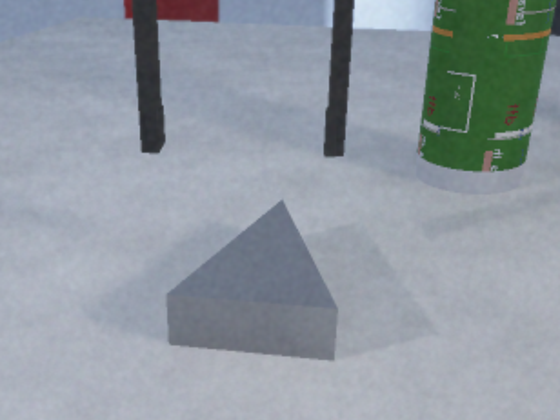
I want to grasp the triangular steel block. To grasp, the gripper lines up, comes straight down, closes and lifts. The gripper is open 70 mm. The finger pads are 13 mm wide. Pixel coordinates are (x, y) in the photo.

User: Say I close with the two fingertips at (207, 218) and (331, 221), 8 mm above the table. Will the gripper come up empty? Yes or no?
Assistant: Yes
